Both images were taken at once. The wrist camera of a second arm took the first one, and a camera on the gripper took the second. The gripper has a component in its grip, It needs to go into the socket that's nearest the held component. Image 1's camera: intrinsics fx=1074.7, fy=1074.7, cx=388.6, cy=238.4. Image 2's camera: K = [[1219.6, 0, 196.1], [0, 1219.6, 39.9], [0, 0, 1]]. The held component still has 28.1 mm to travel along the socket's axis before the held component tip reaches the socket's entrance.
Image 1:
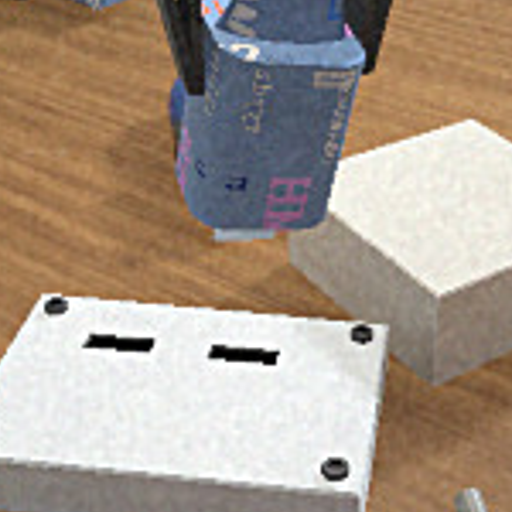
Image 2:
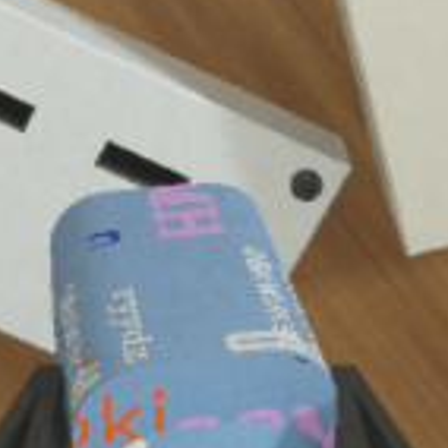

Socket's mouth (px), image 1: (243, 354)
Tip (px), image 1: (242, 236)
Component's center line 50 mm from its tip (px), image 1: (285, 13)
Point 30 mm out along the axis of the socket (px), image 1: (237, 238)
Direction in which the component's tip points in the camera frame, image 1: [-0.23, 0.80, 0.56]
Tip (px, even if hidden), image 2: (145, 229)
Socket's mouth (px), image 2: (142, 171)
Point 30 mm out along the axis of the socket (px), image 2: (133, 258)
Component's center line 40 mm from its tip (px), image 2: (195, 421)
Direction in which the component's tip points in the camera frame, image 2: [-0.17, -0.38, 0.91]
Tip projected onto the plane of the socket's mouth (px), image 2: (152, 152)
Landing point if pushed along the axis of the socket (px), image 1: (247, 343)
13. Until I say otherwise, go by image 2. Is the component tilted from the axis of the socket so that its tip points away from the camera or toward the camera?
Toward
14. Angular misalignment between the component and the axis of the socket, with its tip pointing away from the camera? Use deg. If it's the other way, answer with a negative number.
-5
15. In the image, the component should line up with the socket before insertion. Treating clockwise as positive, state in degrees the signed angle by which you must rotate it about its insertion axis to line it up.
+27°
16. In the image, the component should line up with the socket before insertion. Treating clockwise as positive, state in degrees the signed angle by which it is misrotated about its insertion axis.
-27°
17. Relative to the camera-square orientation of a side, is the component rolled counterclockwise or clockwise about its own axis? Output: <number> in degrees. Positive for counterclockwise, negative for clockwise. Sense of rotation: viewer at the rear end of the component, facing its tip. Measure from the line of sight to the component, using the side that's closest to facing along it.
-12
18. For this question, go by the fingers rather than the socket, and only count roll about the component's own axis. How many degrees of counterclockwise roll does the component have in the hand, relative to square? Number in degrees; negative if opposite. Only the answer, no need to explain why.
-1
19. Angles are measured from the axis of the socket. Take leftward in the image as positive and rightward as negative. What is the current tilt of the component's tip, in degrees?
11°
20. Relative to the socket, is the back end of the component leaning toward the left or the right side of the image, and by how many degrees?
Toward the right side, 11 degrees
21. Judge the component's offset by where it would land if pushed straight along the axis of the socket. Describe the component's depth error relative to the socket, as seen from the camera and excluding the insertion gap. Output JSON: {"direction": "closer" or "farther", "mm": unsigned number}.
{"direction": "closer", "mm": 3.5}
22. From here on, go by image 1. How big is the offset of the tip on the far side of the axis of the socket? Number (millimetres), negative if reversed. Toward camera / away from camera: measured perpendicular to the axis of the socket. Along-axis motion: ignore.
+3.7
